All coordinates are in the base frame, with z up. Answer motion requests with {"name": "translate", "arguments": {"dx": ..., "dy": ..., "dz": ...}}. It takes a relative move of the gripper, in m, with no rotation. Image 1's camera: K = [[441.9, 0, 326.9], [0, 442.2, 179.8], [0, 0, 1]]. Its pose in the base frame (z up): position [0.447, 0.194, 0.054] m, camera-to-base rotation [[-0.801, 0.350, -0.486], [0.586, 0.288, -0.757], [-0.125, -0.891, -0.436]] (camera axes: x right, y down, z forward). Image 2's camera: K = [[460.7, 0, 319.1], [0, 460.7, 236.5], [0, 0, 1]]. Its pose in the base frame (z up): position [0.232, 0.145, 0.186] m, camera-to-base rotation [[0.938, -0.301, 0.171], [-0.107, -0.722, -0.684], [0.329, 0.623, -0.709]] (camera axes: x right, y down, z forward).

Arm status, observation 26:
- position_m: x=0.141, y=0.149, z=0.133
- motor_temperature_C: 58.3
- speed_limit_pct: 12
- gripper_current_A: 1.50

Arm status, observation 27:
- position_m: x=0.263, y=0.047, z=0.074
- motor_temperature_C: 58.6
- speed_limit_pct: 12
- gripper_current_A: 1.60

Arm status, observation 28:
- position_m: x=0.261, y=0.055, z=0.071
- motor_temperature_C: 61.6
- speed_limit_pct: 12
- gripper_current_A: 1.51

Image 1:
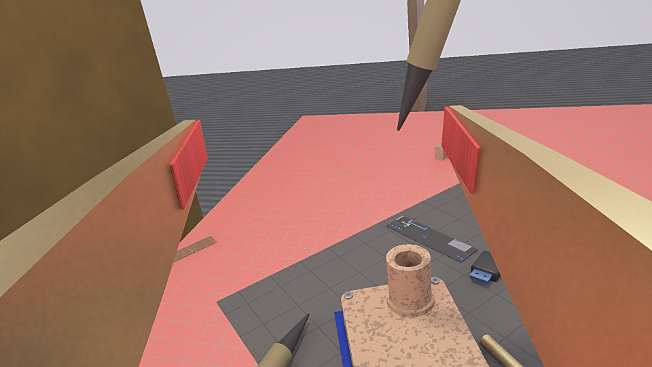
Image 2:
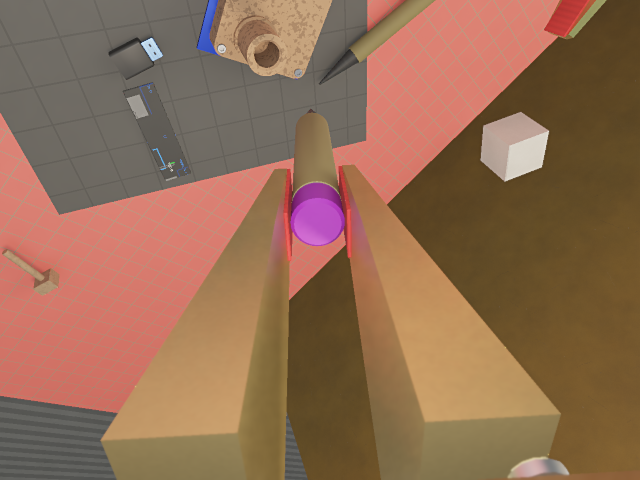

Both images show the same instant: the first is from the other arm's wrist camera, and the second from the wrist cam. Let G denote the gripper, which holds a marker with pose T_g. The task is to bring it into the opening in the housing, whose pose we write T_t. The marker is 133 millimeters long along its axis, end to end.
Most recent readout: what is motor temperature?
61.6 C

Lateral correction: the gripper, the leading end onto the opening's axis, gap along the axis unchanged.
{"name": "translate", "arguments": {"dx": -0.002, "dy": 0.000, "dz": 0.000}}

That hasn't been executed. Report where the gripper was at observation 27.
x=0.263, y=0.047, z=0.074
